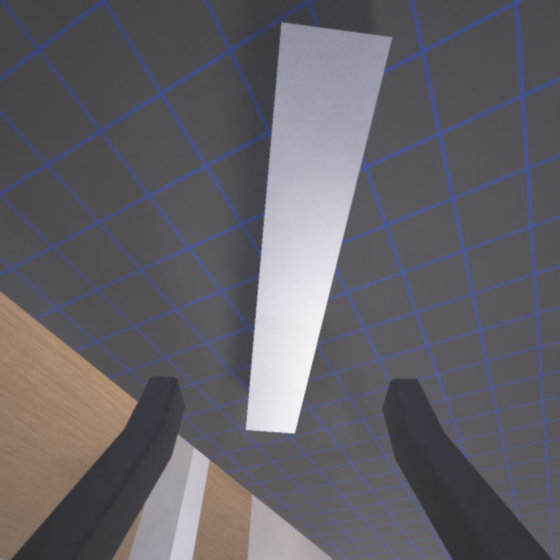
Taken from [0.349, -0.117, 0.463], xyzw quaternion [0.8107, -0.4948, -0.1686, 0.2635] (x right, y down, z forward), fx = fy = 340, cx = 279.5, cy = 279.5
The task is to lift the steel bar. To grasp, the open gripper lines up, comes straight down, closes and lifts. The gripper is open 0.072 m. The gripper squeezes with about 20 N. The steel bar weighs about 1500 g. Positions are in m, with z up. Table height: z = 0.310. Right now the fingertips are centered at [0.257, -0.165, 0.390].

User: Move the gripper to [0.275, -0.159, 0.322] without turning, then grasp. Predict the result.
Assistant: It swings in the fingers, since they grip too far from its center of mass.

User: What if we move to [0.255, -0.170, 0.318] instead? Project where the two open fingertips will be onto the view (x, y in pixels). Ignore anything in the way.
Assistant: [224, 281] and [360, 282]

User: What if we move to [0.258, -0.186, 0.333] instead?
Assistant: [251, 306] and [394, 307]

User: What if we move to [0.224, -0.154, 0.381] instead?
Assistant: [140, 408] and [311, 410]

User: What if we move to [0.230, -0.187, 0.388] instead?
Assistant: [214, 438] and [387, 440]
